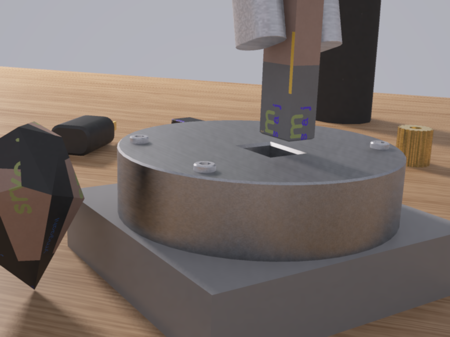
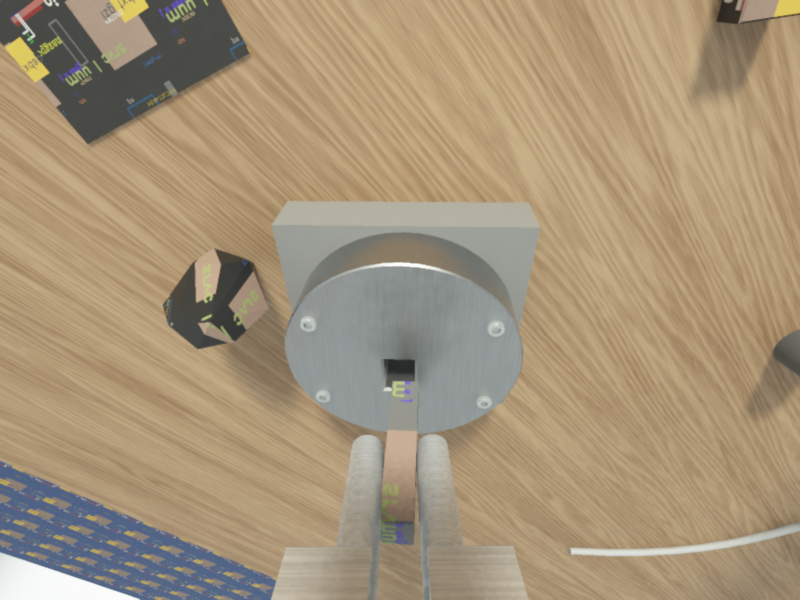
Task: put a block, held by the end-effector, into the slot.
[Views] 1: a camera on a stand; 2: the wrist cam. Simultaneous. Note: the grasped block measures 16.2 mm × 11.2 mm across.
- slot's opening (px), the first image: [270, 149]
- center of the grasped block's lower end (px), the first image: [286, 136]
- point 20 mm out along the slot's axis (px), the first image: [273, 92]
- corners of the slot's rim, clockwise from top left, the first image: [239, 145], [269, 142], [302, 152], [271, 156]
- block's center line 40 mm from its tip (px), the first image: [293, 17]
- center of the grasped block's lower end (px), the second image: [405, 392]
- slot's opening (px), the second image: [399, 375]
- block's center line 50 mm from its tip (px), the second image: [398, 506]
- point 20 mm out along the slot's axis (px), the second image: [396, 413]
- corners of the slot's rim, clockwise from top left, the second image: [383, 360], [415, 361], [415, 390], [385, 389]
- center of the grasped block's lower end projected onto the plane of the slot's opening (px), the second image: [406, 383]
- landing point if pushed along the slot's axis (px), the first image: [285, 151]
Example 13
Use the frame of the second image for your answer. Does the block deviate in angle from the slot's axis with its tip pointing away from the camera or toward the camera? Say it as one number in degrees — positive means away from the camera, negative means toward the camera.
0
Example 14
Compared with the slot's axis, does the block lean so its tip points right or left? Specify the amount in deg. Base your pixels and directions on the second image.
0 deg
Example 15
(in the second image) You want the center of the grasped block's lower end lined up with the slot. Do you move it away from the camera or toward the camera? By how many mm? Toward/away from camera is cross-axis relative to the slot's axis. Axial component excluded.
toward, 4.6 mm
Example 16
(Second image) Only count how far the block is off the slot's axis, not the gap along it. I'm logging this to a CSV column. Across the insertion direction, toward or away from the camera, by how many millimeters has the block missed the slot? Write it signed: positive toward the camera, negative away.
-4.6
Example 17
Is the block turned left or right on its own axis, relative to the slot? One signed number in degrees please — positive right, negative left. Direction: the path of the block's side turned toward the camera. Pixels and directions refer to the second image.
0
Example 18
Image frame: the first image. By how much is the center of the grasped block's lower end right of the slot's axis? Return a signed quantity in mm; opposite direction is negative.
+5.3
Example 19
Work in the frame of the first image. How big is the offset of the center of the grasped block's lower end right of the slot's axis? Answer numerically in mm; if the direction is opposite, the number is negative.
+5.3
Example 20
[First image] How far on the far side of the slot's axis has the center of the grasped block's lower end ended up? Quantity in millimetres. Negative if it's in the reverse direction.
-2.0
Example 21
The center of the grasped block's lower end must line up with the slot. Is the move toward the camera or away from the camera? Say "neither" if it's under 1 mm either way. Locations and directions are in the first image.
away
